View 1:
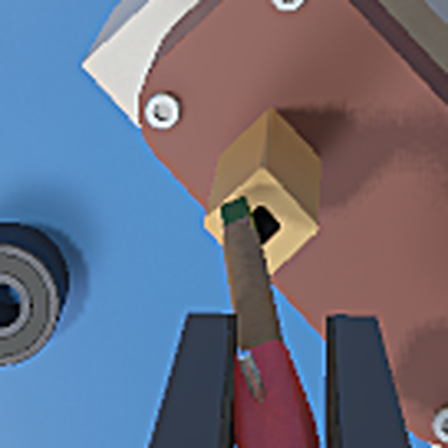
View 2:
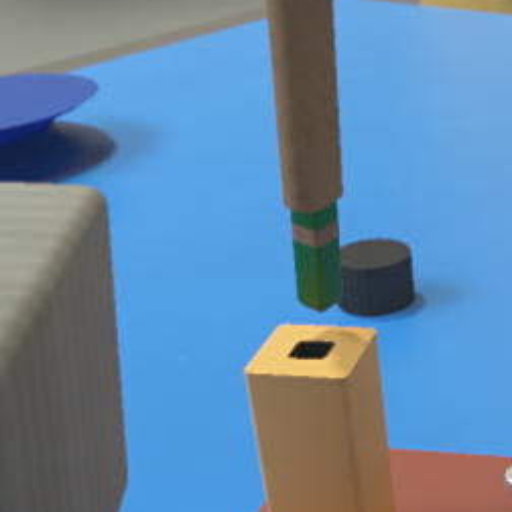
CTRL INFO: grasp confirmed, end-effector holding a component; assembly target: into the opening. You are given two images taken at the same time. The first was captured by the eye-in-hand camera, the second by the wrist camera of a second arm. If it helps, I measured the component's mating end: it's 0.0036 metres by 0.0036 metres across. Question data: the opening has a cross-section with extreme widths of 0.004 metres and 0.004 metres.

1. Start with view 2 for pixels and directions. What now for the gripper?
Swing the component's tail end 3° to the left and 7° further from the camera, pivoting on its tip. Turn it 22° anticlockwise, as seen from its tail end. Shift the component 1.5 mm to the left and 3.8 mm nearer to the camera. Then push it straight in.

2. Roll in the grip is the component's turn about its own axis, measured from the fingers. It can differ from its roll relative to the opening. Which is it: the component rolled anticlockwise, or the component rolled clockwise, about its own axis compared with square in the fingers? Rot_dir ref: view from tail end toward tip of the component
Anticlockwise
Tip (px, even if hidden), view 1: (236,211)
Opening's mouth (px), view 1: (260,225)
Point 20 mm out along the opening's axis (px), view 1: (251,292)
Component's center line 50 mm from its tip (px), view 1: (273,410)
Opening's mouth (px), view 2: (311,349)
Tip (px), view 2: (320,303)
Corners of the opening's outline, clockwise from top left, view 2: (299,340), (336,341), (324,360), (285,358)
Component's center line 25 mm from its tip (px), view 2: (304,64)
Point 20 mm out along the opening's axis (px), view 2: (284,156)
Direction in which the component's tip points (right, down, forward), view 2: [0.01, 0.82, 0.58]
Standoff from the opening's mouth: 3.2 mm
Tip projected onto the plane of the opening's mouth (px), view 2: (324,331)
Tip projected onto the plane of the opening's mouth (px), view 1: (238,201)
